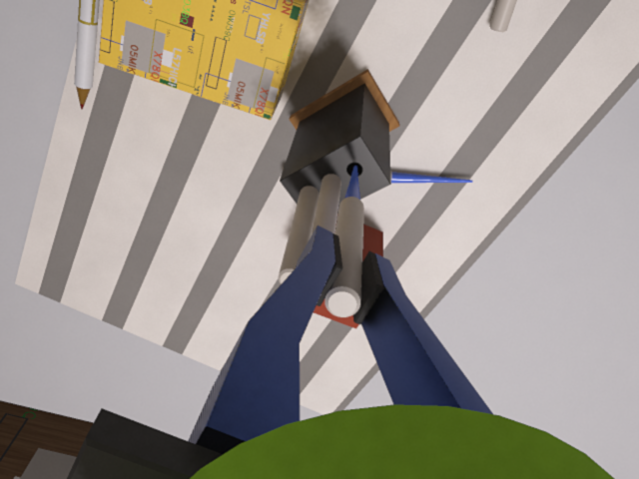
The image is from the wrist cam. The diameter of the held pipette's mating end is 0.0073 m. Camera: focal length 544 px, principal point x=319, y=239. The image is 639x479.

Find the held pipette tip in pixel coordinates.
x=355, y=167
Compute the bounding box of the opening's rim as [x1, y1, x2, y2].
[346, 162, 362, 177]
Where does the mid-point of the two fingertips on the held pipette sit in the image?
x=343, y=260
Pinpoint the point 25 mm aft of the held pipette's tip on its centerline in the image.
x=353, y=184
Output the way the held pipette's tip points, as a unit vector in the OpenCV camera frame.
[0.09, -0.42, 0.90]
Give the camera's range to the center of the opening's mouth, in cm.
26.6 cm
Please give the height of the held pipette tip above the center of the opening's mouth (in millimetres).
5 mm
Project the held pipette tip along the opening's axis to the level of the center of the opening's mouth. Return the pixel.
x=355, y=163
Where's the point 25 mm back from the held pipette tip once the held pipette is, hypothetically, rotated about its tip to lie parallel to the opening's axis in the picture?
x=353, y=192
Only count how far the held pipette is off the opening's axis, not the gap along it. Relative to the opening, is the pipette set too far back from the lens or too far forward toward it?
Too far forward toward the lens, 4 mm.
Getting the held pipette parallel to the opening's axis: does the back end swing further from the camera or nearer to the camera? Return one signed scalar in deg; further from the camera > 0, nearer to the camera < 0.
+9
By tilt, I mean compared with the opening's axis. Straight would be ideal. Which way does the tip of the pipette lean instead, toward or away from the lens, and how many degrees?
Away from the lens, 9°
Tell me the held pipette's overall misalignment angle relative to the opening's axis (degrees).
9 degrees
